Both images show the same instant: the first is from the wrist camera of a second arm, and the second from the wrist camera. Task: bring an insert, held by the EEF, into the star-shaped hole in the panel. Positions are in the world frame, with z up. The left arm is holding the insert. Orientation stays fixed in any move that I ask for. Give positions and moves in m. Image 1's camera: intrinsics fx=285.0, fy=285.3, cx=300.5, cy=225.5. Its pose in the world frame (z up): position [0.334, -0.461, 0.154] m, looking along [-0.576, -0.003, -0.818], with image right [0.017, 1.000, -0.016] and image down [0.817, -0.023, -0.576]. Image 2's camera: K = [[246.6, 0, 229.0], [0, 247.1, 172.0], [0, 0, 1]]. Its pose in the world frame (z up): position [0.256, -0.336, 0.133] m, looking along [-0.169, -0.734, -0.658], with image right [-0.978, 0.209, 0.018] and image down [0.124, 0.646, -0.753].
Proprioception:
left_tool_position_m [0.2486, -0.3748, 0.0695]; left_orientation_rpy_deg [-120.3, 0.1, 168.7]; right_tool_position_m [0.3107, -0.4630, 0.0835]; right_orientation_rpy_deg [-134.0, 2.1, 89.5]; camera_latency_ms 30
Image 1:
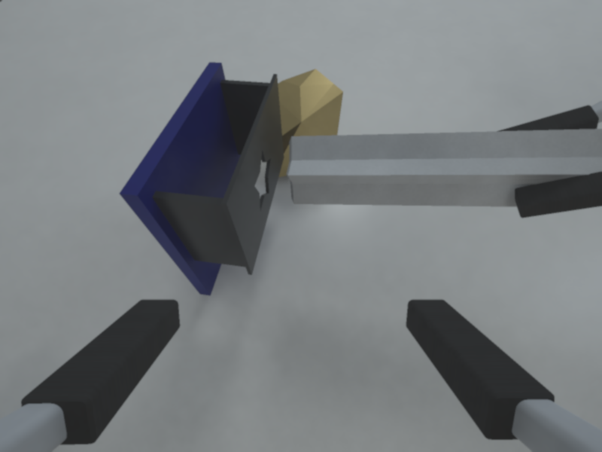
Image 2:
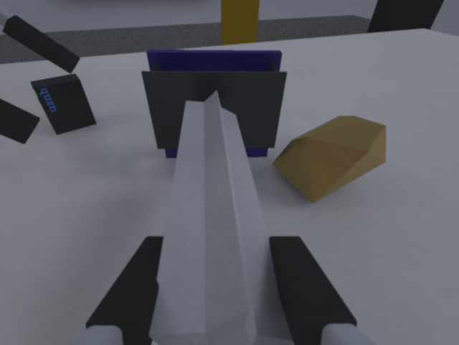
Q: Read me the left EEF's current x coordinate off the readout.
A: 0.2486
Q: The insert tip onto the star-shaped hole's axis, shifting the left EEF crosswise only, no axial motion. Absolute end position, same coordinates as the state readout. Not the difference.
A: [0.2478, -0.3747, 0.0602]
